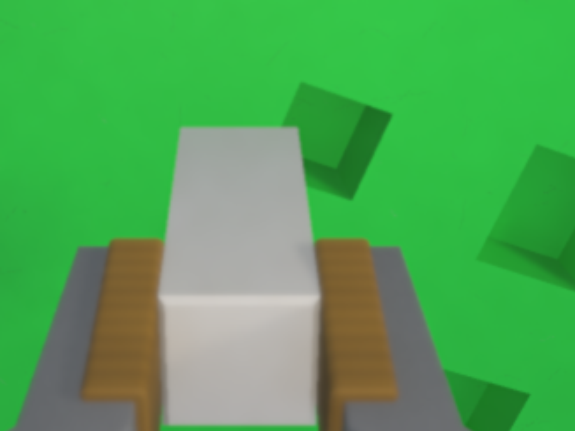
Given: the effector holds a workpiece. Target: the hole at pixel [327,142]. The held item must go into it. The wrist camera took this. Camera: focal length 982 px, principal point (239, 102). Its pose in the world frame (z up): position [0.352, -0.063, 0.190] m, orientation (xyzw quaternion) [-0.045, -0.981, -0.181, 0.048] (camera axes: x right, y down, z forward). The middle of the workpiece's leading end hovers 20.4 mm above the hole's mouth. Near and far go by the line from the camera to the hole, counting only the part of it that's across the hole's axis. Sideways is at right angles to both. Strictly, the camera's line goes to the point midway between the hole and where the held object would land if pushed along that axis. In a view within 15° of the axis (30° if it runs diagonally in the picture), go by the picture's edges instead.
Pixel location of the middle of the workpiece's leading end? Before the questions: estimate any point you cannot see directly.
(239, 177)

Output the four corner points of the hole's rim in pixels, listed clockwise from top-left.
(300, 81), (393, 113), (352, 200), (261, 171)

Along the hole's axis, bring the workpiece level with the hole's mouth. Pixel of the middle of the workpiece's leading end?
(226, 131)

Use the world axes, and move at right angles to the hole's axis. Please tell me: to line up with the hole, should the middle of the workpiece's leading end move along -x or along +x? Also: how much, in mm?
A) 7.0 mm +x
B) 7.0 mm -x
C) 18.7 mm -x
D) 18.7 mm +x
C

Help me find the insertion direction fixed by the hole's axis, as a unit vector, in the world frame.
[0.00, 0.00, -1.00]

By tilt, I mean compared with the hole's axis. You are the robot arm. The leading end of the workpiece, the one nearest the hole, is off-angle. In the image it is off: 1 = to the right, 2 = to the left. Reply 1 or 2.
1

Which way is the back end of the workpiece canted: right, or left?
It's canted left.

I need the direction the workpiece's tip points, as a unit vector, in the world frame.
[-0.11, -0.03, -0.99]

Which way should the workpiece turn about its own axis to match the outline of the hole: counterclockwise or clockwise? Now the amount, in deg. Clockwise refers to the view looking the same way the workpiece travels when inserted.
Clockwise, 22°

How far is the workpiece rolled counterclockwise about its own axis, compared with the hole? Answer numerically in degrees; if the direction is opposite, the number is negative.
+22

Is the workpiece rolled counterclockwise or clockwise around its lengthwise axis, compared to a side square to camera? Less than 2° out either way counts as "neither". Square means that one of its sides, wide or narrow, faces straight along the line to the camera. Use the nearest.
neither

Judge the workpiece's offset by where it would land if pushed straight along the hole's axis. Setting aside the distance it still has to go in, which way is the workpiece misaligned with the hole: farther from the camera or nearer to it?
Nearer

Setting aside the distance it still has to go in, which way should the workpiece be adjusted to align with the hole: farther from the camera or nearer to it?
Farther

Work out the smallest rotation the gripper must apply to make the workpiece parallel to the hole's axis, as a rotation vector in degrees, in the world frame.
[1, -7, 0]

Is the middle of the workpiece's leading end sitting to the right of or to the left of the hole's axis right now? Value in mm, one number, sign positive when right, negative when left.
-16.7

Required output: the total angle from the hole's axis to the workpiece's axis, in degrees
7°
